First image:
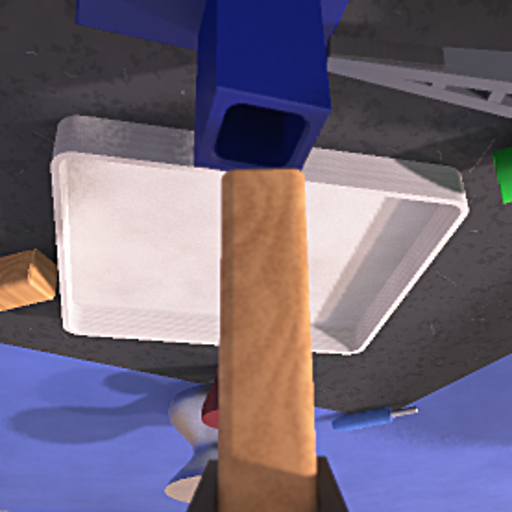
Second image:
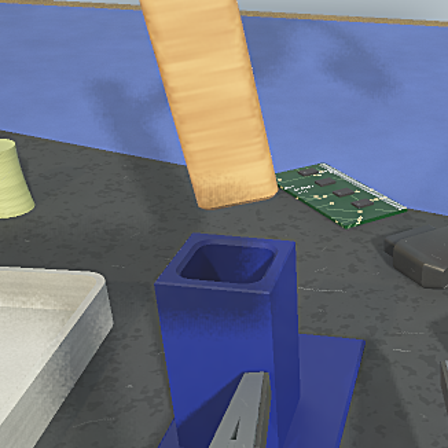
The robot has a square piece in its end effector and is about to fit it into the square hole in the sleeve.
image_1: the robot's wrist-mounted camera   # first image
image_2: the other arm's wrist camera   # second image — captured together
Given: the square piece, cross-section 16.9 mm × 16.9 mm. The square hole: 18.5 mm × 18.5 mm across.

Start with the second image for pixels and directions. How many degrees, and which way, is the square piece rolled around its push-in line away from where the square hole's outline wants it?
18° counterclockwise.
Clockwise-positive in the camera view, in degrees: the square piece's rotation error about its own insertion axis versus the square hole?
-18°
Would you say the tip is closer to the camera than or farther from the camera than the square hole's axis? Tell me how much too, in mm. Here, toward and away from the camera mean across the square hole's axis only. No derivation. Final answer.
closer, 0.8 mm
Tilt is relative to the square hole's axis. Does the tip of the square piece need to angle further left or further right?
Further left
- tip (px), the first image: (263, 187)
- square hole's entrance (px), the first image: (259, 140)
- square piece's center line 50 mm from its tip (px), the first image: (267, 425)
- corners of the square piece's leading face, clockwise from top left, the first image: (224, 169), (300, 167), (299, 204), (230, 205)
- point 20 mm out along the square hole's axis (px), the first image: (260, 210)
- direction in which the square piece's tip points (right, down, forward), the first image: [-0.02, -0.93, 0.36]
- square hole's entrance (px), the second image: (228, 260)
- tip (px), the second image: (238, 191)
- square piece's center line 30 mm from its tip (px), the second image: (201, 44)
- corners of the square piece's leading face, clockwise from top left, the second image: (203, 185), (270, 172), (275, 197), (203, 212)
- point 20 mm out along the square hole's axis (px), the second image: (220, 175)
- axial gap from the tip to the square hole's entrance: 16.7 mm
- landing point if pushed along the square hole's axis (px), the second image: (243, 261)
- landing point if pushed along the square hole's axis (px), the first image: (262, 129)
